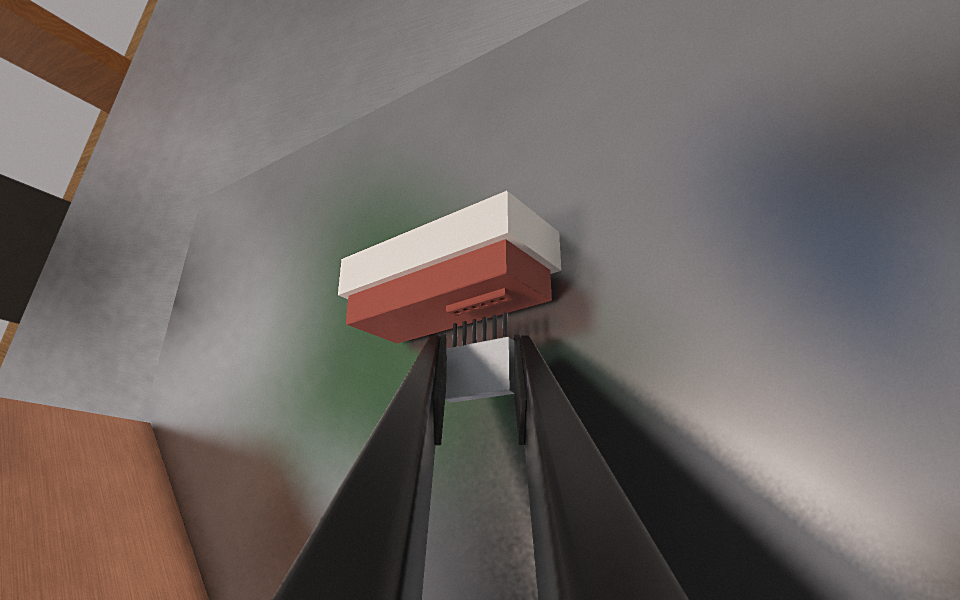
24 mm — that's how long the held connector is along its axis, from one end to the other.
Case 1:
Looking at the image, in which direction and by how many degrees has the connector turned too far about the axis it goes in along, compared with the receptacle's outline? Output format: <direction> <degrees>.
clockwise 7
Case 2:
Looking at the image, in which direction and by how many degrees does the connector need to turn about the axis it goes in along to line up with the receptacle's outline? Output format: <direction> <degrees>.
counterclockwise 7
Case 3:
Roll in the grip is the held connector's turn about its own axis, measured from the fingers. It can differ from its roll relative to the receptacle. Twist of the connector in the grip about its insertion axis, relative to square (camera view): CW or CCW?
CCW
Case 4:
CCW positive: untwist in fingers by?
-30°
